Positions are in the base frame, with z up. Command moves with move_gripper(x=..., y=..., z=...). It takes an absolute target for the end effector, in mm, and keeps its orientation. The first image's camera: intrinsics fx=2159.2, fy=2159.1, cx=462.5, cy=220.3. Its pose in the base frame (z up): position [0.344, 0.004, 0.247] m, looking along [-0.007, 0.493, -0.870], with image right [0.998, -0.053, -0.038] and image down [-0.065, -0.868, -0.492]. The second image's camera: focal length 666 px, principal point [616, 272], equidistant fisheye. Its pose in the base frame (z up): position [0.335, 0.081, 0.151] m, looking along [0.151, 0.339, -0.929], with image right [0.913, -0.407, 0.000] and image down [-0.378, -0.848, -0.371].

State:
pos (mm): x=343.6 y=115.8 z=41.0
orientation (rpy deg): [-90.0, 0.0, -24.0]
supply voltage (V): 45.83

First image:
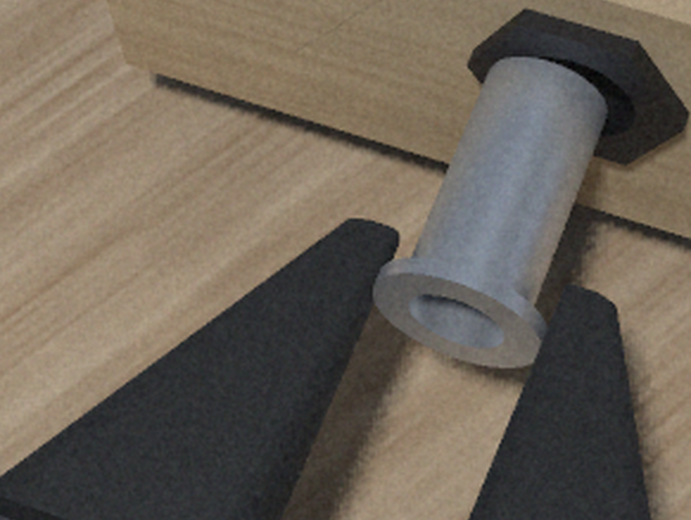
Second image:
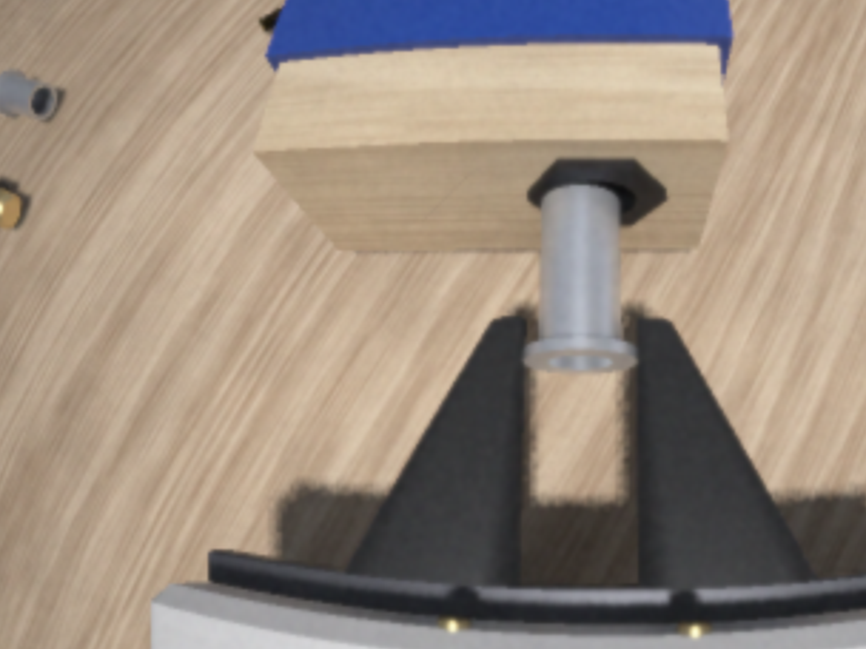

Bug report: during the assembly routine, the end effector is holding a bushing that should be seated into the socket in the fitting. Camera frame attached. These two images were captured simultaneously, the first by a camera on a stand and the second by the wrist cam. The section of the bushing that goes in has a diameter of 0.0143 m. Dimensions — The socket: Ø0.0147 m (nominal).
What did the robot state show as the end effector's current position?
x=343.6 y=115.8 z=41.0

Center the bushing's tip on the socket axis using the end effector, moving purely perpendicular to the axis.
move_gripper(x=346.4, y=114.6, z=41.5)

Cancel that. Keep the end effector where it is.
move_gripper(x=343.6, y=115.8, z=41.0)
